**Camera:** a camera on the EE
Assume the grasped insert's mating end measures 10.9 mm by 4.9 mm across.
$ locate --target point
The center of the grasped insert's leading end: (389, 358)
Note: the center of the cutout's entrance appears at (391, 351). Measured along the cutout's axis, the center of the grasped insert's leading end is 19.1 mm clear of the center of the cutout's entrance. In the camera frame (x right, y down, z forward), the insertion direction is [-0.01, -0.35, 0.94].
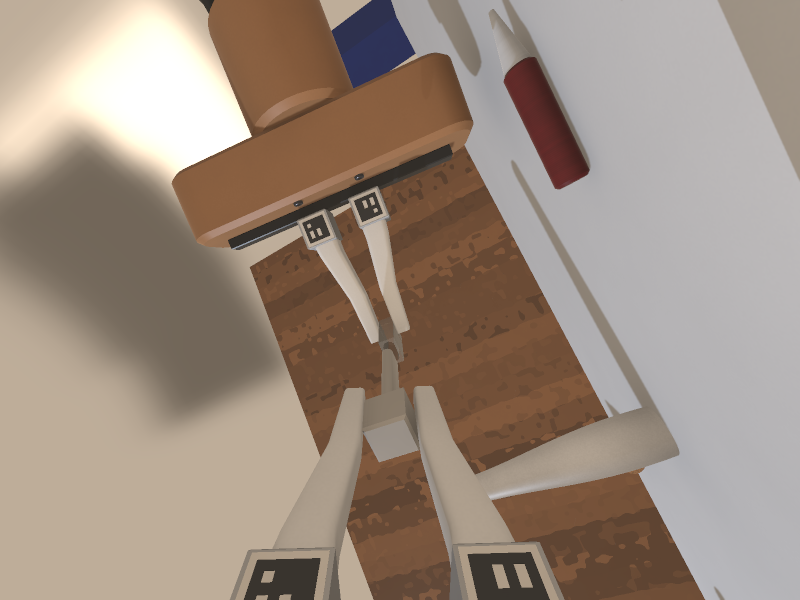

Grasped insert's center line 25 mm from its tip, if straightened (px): (390, 390)
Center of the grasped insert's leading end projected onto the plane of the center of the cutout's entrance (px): (389, 339)
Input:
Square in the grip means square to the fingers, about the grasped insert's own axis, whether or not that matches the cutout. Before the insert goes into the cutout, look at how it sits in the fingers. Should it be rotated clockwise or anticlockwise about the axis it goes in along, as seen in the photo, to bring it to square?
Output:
It should be rotated clockwise.
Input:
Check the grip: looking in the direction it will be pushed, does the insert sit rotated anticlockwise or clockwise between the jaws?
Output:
It sits rotated anticlockwise between the jaws.
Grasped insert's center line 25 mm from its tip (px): (390, 391)
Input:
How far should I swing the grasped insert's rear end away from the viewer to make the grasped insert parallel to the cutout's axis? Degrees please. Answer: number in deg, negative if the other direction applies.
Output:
-1
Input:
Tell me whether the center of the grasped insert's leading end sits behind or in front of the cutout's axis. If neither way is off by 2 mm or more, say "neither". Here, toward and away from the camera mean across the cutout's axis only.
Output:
In front
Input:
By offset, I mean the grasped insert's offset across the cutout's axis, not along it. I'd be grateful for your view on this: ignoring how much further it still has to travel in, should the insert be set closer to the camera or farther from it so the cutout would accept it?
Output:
farther
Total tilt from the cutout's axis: 1°
